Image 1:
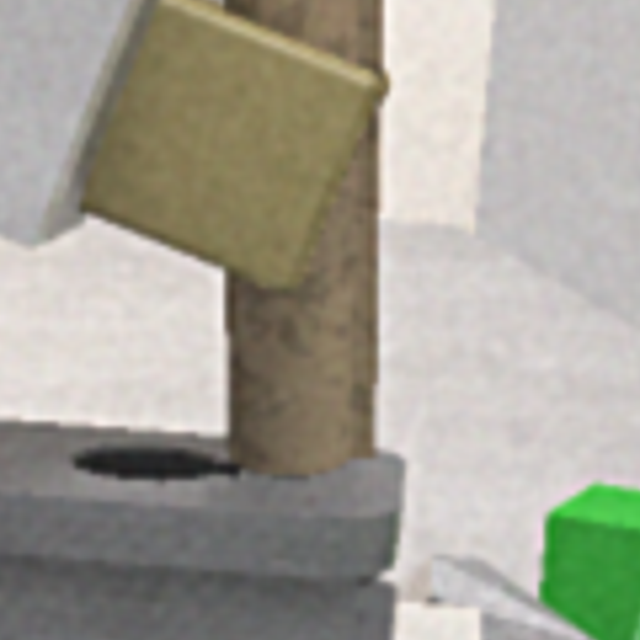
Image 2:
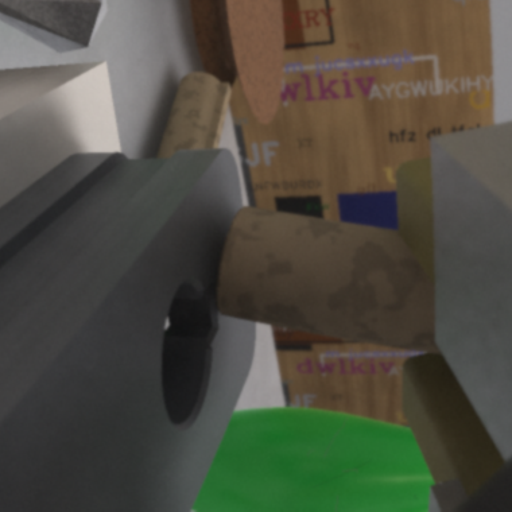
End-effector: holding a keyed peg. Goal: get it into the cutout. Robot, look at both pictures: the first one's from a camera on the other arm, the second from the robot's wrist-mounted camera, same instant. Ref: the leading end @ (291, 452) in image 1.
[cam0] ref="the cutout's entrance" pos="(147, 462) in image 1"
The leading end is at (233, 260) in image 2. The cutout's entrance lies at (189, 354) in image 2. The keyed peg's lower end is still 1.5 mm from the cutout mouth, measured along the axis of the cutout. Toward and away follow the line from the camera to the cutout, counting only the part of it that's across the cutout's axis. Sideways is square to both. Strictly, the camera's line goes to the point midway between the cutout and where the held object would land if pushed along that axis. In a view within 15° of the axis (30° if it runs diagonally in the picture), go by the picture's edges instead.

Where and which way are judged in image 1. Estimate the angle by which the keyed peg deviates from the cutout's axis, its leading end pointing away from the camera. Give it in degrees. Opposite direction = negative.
+11

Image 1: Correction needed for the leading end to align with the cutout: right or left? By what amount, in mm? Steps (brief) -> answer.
Leading end at (291, 452), cutout at (147, 462)
Gap along the axis ≈ 1.5 mm
Pushed straight in, it lands at (290, 465)
Its miss has a component of 143.6 px right
Scale that way ≈ 8.76 px/mm
Offset = 143.6 / 8.76 = 16.4 mm
Answer: 16.4 mm left

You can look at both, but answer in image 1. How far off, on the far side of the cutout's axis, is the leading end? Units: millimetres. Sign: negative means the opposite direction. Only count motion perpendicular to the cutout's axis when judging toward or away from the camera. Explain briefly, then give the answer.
Image 1: leading end at (291, 452), cutout at (147, 462)
Image 2: leading end at (233, 260), cutout at (189, 354)
Let g be the gap along the axis, d the offset away from image 1's camera, and s the offset to the right in image 1
s ≈ 16.4 mm
In image 1 it looks 1.8 mm out along the axis: 0.97 g + 0.23 d - 0.01 s = 1.8
In image 2 it looks -12.5 mm across the axis (down is positive): -0.74 d - 0.67 s = -12.5
Solving: g = 1.5 mm, d = 2.0 mm
Answer: +2.0
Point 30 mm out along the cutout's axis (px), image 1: (160, 196)
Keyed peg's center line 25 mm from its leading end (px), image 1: (290, 242)
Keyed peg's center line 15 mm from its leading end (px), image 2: (347, 281)
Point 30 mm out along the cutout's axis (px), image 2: (460, 355)
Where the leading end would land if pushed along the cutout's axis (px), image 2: (221, 260)

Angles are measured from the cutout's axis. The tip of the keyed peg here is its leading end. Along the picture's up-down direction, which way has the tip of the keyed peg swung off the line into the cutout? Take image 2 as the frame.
Upward

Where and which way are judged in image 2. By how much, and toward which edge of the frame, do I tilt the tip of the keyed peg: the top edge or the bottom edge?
11° toward the bottom edge

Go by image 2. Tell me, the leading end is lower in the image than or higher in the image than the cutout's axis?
Higher

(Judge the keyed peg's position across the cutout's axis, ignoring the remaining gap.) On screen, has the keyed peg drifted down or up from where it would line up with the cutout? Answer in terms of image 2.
Up
